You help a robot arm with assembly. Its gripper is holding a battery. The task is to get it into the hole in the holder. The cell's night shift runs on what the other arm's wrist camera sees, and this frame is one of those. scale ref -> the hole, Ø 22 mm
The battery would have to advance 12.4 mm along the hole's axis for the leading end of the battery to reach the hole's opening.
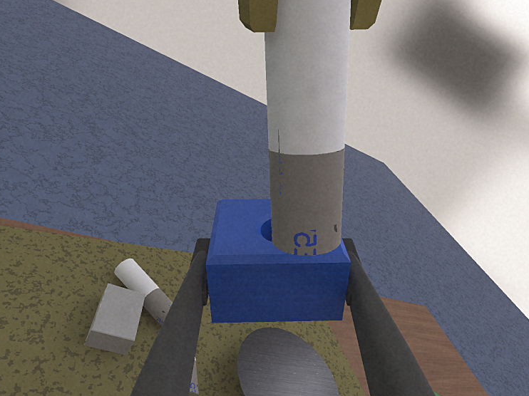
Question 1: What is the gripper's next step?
Swing the battery's back end 3° right and 8° toward the camera, pivoting on its tip. Shift the battery 6 mm left and 28 mm away from the camera. Then push it straight in.

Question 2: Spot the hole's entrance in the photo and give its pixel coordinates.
(288, 226)

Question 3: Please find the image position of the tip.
(305, 240)

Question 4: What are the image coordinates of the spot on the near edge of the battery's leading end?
(305, 256)

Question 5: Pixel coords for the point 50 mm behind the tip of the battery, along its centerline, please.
(306, 64)

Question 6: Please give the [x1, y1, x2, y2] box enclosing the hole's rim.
[260, 212, 316, 242]

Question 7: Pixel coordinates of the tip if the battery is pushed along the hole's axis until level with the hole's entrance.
(303, 272)

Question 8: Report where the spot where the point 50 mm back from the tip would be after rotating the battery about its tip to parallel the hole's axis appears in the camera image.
(318, 66)

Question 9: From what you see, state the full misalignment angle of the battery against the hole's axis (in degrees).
9°
